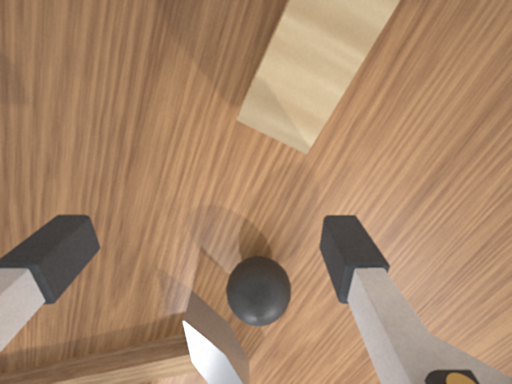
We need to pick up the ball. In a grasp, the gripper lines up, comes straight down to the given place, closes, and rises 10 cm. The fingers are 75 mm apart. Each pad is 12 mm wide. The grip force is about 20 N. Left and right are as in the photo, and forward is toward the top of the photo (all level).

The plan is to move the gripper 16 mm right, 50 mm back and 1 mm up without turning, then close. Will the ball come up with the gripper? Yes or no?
No

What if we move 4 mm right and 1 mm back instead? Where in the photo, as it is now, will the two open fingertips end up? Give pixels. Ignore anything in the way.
(110, 235) and (333, 236)

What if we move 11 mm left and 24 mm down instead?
(102, 198) and (281, 198)
